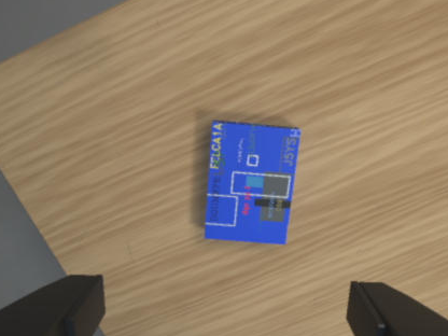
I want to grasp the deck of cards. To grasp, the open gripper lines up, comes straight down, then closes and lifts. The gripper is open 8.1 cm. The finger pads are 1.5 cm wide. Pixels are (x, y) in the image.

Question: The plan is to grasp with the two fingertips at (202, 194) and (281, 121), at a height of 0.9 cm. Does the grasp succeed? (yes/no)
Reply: no
